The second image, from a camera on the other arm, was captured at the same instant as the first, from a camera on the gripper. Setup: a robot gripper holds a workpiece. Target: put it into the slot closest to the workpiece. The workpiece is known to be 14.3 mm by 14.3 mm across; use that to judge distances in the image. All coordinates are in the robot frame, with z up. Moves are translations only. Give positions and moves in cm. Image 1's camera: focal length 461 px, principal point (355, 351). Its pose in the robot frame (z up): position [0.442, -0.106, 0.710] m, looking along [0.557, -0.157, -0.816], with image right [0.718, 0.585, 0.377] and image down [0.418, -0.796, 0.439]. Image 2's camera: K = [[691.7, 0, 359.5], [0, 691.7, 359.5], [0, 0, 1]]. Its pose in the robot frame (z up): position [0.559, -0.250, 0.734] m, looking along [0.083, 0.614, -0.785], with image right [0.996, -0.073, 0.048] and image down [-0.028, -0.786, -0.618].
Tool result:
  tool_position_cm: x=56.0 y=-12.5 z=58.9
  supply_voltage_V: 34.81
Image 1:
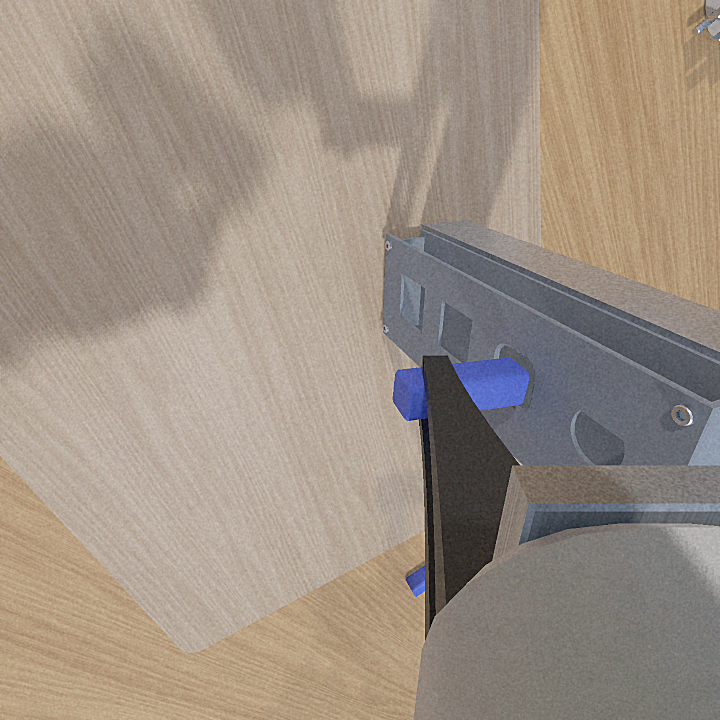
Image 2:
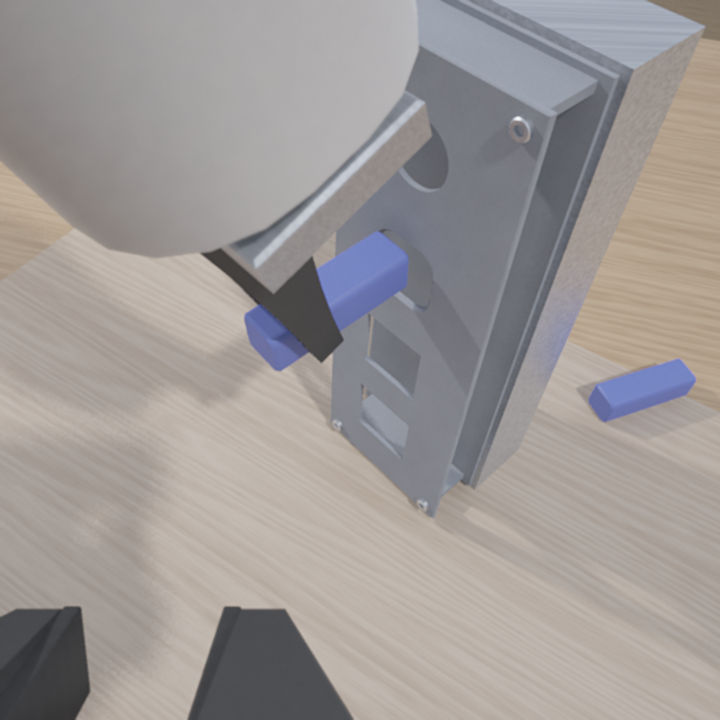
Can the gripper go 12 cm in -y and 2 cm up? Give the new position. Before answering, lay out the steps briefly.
Now at x=56.0 y=-12.5 z=58.9
Move by x=0.0 y=-12.0 z=2.0
x: 56.0 + 0.0 = 56.0
y: -12.5 - 12.0 = -24.5
z: 58.9 + 2.0 = 60.9
Final answer: x=56.0 y=-24.5 z=60.9
